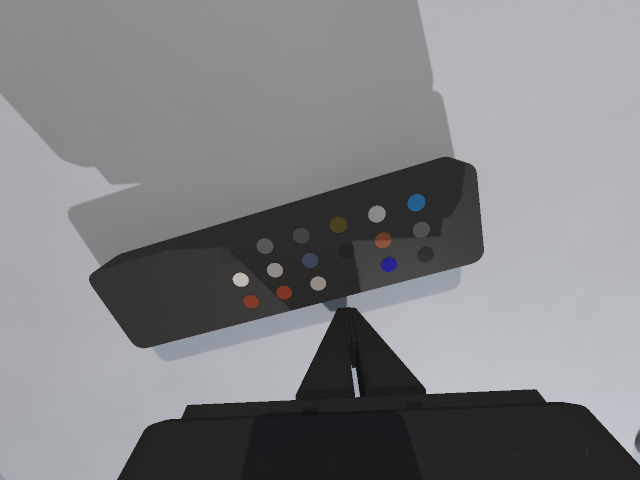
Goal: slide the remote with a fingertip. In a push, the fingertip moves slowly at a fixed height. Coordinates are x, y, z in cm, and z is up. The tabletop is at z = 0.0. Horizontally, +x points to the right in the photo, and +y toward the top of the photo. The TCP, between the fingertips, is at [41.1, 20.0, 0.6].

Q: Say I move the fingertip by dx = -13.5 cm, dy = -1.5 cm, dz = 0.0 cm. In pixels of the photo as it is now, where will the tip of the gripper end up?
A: [95, 344]

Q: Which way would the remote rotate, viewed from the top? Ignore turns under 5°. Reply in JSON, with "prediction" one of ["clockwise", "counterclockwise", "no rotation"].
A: {"prediction": "no rotation"}

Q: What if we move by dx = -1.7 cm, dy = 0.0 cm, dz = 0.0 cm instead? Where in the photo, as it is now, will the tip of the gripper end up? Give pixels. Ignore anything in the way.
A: [313, 320]

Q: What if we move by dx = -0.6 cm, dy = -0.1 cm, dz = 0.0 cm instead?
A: [335, 321]

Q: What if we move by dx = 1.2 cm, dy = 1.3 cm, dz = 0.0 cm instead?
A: [371, 297]

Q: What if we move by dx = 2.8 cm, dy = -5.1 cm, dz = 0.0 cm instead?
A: [391, 390]
